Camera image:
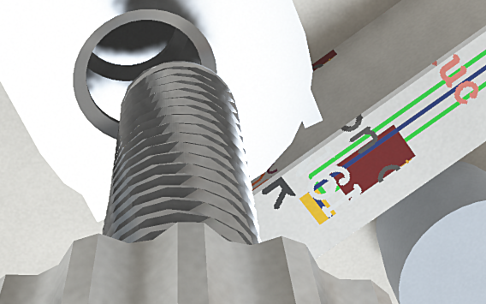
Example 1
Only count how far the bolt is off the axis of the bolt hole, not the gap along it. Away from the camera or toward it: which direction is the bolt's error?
Away from the camera.

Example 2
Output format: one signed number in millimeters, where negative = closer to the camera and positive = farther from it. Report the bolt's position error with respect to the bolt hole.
1.1

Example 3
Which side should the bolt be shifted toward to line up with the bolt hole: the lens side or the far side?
the lens side

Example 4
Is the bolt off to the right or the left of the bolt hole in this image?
The right

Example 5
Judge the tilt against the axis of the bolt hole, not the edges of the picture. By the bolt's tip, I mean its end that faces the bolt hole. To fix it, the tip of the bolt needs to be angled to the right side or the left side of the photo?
It needs to be angled to the left side.

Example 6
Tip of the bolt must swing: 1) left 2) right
1

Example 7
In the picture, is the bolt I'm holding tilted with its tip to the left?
No

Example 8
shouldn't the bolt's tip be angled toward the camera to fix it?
yes

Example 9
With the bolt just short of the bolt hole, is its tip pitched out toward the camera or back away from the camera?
Back away from the camera
